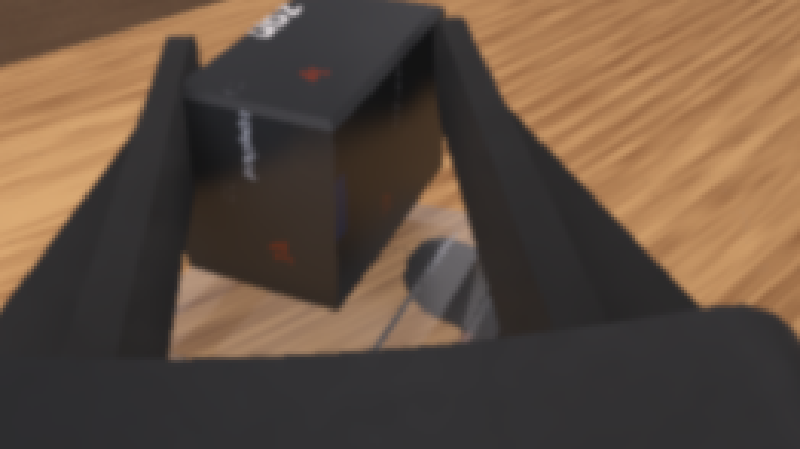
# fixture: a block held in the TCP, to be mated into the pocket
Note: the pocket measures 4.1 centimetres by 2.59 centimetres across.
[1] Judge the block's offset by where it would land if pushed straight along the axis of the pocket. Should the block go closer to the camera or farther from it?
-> Closer
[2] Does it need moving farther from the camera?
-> No.
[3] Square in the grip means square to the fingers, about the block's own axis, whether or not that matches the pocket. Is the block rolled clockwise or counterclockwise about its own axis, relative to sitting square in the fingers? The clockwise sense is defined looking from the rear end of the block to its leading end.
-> Clockwise
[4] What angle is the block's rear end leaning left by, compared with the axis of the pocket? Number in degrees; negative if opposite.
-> -1
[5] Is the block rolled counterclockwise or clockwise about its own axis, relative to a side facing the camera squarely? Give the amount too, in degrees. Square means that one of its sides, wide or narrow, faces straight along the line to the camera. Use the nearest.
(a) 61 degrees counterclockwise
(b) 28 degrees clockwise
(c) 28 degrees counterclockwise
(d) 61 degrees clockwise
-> b
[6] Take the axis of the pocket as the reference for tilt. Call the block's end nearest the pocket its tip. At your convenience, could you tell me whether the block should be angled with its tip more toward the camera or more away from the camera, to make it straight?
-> Toward
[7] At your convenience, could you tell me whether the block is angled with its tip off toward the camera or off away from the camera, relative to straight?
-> Away
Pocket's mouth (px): [314, 287]
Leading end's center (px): [324, 220]
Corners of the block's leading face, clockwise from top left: [315, 147], [434, 174], [334, 311], [197, 268]
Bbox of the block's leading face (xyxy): [197, 147, 434, 311]
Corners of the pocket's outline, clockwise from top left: [303, 203], [443, 233], [329, 395], [167, 341]
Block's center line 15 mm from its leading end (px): [321, 134]
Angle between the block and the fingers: 88 degrees
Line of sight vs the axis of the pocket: 52 degrees
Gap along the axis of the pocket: 11 mm
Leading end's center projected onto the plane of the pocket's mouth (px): [327, 277]
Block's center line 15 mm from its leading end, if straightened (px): [318, 133]
